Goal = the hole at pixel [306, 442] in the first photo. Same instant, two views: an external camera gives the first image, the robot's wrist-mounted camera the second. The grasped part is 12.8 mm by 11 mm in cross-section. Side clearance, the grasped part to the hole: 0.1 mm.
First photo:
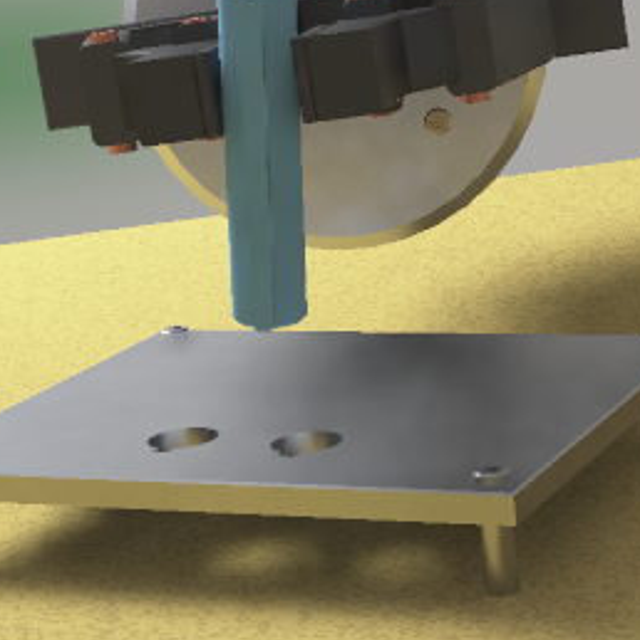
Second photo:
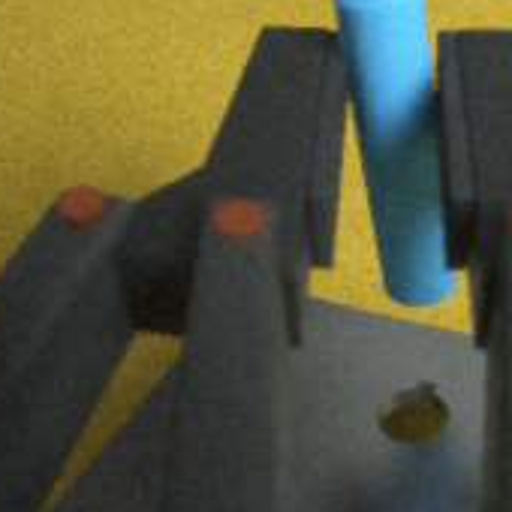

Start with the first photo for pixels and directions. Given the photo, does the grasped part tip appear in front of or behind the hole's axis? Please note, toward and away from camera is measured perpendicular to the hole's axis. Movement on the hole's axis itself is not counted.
in front

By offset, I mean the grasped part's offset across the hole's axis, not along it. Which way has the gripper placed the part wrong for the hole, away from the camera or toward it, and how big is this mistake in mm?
Toward the camera, 9.3 mm.

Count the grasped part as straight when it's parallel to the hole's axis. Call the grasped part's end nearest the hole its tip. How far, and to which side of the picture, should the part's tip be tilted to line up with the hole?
4° to the right

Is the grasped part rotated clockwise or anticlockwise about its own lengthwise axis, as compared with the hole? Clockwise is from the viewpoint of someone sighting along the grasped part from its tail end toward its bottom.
anticlockwise

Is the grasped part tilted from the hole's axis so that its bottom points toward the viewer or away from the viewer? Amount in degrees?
5 degrees away

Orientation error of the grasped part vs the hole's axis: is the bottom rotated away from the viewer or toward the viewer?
away
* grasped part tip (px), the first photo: [270, 318]
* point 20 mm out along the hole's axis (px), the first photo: [293, 316]
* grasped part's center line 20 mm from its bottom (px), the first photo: [264, 187]
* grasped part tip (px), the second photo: [421, 286]
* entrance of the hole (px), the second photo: [413, 415]
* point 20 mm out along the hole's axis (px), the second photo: [408, 342]
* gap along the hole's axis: 22.1 mm
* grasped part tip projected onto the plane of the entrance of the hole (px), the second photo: [424, 370]
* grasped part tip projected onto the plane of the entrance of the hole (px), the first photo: [286, 461]

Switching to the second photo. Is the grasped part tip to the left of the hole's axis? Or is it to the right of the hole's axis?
right

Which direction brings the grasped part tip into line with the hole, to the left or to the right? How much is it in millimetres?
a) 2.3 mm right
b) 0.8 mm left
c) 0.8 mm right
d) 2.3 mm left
d
